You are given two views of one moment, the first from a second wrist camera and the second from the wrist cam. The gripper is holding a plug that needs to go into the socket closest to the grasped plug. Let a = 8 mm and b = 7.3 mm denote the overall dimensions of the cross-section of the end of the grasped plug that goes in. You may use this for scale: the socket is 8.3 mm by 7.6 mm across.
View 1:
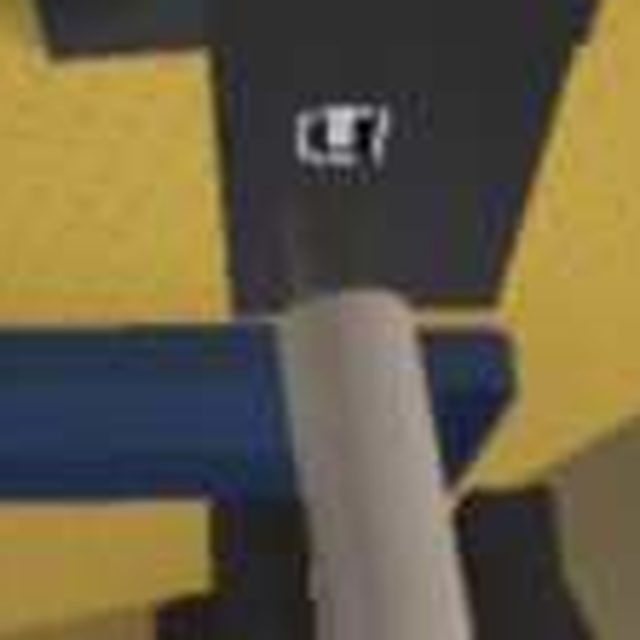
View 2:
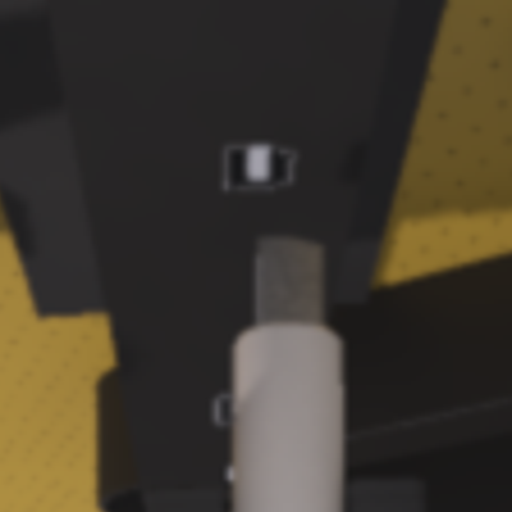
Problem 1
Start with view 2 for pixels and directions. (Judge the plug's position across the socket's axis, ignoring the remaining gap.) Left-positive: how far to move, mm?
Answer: 2.3 mm
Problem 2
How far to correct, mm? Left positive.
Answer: 2.3 mm
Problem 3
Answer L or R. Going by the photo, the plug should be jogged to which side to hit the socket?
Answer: L
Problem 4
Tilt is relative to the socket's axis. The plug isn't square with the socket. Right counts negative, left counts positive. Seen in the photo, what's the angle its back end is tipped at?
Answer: 5°
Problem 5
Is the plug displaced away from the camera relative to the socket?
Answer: Yes
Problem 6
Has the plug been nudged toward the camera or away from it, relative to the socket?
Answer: Away from it
